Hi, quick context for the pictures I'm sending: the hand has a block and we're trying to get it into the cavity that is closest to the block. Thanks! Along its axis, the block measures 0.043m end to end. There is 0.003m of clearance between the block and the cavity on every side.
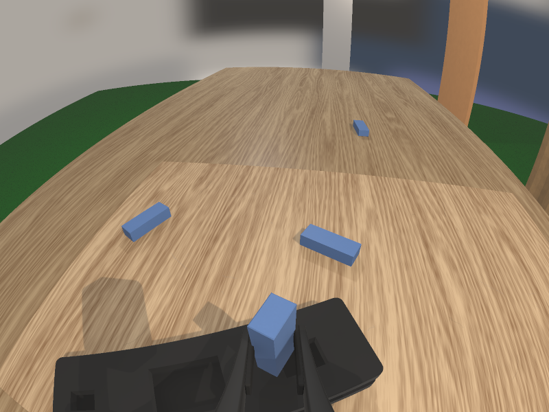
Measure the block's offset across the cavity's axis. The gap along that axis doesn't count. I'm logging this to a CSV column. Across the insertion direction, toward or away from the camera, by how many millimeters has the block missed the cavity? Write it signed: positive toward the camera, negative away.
4.8

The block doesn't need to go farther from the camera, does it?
Yes, it does.

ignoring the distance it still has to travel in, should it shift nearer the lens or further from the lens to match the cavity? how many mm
further from the lens, 4.8 mm

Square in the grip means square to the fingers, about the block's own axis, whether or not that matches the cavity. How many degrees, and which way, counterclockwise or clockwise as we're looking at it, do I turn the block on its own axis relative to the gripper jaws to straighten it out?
30 degrees counterclockwise

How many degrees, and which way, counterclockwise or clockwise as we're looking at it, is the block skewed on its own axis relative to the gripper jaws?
30 degrees clockwise

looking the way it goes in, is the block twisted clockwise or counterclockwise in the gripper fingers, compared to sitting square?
clockwise

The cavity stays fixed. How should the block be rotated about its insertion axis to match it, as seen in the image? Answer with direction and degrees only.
clockwise 41 degrees

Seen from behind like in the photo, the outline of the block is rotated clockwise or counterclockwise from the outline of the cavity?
counterclockwise

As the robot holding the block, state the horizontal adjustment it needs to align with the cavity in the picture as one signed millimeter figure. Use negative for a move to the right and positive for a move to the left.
-11.9 mm

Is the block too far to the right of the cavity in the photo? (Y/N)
N

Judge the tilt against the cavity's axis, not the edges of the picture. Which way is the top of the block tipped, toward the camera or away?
toward

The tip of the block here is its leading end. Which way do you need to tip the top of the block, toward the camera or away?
away

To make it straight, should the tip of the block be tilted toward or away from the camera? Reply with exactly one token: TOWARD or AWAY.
TOWARD
